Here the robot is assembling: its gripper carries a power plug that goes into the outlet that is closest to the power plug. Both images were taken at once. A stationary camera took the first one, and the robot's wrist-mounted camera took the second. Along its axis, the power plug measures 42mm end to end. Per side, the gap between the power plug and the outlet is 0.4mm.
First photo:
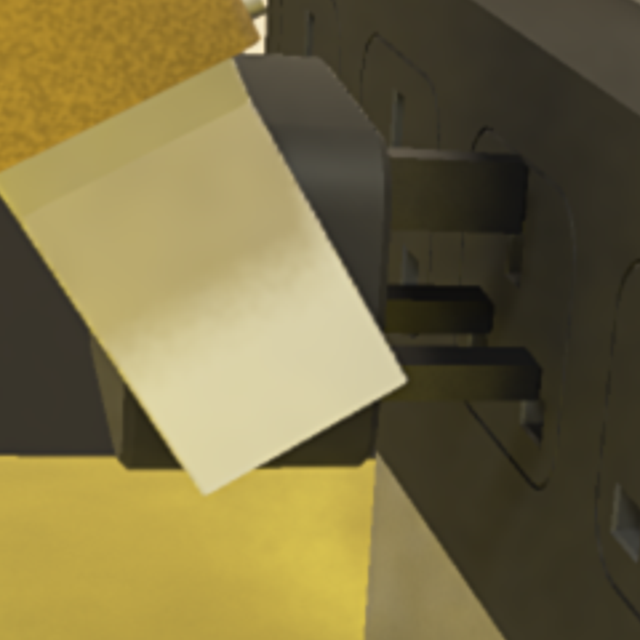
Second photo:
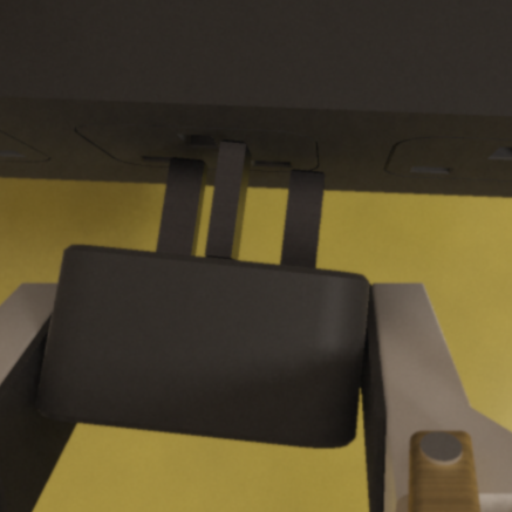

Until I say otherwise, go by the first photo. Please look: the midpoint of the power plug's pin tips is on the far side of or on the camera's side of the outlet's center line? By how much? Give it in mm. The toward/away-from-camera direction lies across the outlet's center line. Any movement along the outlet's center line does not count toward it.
camera's side, 10 mm

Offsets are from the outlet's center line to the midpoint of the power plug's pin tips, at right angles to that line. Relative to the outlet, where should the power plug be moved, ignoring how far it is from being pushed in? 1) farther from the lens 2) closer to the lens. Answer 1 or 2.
1

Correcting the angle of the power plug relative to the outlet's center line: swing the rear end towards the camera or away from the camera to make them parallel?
towards

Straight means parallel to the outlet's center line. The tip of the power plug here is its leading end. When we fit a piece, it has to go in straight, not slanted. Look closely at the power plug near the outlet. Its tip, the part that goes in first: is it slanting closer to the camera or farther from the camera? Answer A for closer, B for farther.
A

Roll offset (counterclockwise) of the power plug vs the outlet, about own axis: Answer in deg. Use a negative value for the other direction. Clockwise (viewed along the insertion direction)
0.0
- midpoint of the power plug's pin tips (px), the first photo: (517, 259)
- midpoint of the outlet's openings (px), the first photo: (510, 304)
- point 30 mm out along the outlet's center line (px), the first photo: (238, 302)
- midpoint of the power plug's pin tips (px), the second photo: (242, 155)
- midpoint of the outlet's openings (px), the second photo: (206, 151)
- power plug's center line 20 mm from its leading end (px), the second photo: (227, 273)
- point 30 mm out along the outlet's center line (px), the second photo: (193, 320)
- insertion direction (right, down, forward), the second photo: [0.04, -0.97, 0.22]
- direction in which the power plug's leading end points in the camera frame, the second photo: [0.10, -0.97, 0.22]
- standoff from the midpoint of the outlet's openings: 2 mm
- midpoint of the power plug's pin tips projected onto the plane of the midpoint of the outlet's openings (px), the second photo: (243, 143)
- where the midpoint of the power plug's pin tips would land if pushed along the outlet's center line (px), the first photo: (536, 260)
